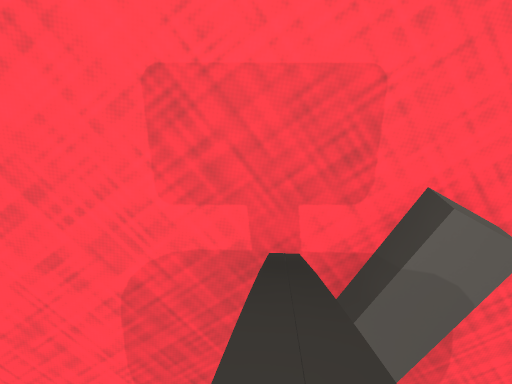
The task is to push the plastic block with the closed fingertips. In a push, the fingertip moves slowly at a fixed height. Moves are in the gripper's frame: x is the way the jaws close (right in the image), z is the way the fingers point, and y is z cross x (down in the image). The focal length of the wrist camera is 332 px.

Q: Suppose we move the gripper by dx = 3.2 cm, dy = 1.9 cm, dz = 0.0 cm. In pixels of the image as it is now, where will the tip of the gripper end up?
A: (376, 308)

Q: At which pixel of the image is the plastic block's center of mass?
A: (406, 296)

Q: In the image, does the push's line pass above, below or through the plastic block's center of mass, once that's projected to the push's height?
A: Below it

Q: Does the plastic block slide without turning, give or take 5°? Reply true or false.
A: false

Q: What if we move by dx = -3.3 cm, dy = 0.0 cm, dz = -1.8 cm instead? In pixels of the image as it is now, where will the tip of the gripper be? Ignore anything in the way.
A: (161, 295)
